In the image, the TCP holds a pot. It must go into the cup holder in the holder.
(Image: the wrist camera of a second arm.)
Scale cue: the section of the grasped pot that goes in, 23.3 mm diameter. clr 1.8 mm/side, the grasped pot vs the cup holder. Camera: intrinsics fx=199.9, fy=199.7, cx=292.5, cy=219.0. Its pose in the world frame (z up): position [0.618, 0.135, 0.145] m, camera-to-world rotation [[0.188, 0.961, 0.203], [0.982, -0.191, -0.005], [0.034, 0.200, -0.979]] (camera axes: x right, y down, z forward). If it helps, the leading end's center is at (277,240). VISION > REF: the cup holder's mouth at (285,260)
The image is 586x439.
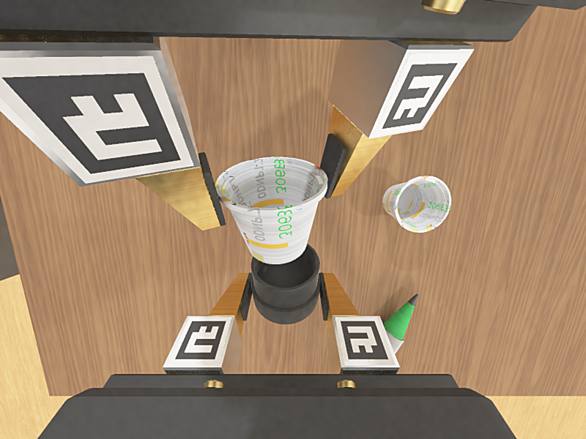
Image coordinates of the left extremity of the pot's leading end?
(248,242)
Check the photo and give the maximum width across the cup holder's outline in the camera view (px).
63
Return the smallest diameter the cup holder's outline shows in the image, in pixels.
48
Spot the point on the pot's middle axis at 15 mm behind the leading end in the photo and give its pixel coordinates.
(275,210)
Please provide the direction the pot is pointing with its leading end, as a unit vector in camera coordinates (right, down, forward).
[0.01, 0.78, 0.63]
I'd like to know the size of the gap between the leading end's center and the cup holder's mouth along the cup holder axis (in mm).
11
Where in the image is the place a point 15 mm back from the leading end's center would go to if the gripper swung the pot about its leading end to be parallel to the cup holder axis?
(276,210)
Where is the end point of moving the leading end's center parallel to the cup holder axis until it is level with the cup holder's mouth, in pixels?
(278,259)
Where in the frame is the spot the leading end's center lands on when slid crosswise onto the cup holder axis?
(285,242)
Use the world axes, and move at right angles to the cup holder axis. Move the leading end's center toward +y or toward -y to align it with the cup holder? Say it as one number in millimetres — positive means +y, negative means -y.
+3
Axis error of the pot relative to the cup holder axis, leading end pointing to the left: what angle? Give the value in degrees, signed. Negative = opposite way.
-1.4
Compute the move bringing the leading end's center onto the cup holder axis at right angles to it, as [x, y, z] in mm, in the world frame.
[0.9, 2.9, 0.7]
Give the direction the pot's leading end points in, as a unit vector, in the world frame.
[0.88, -0.14, -0.46]
